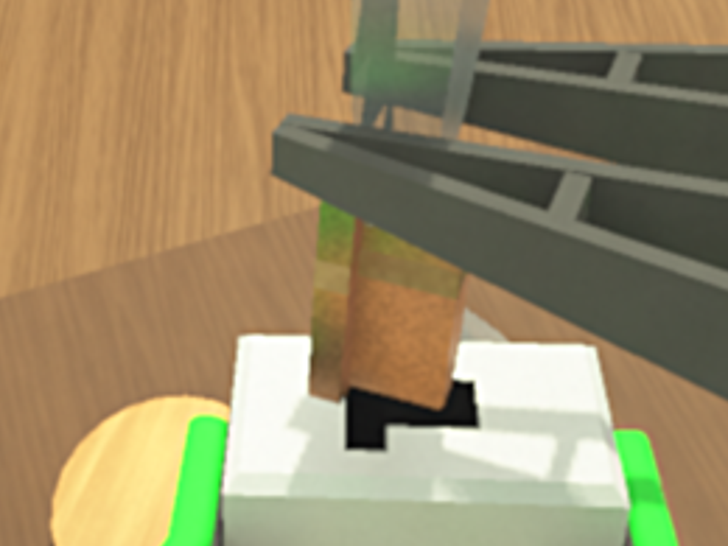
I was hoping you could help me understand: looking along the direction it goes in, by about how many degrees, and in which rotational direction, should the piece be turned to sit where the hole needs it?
17° counterclockwise

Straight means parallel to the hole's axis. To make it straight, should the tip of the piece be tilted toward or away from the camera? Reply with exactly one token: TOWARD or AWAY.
AWAY

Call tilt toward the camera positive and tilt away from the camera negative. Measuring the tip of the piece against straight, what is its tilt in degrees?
+4°

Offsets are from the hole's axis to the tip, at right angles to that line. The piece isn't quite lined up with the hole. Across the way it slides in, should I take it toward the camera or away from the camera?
away

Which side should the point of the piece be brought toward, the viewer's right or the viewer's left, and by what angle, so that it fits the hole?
The viewer's right, 2°

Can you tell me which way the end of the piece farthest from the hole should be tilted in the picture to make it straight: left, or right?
Left

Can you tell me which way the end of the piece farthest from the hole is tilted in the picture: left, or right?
Right

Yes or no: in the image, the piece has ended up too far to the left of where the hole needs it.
Yes
